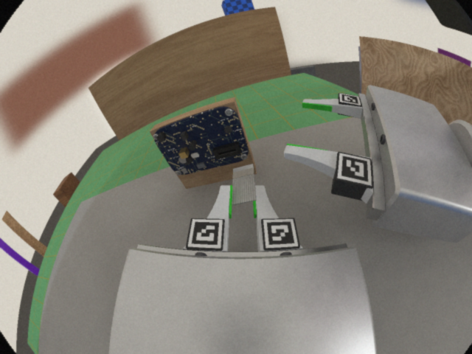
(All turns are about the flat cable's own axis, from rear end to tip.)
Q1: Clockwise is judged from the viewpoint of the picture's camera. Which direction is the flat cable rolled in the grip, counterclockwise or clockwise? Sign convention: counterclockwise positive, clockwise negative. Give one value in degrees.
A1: 18
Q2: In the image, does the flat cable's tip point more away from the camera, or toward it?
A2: Away
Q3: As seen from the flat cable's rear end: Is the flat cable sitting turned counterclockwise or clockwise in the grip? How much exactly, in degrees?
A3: Counterclockwise, 18°
